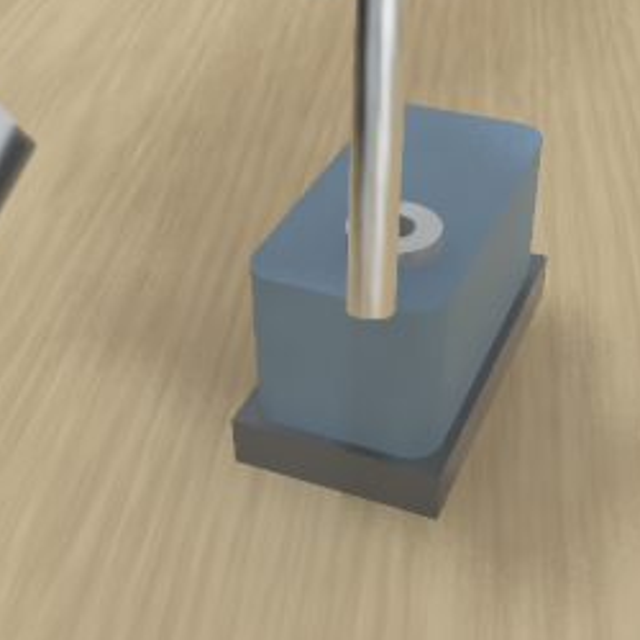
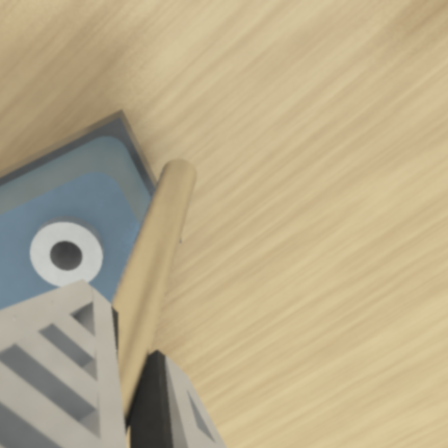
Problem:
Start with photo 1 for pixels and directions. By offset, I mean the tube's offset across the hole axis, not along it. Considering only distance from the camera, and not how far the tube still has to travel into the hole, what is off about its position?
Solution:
It is too close to the camera
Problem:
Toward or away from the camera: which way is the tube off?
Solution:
Toward the camera
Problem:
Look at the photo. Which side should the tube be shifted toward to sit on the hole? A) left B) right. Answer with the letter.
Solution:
B
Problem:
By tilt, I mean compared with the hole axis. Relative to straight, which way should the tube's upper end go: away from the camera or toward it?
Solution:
Its upper end should go toward the camera.
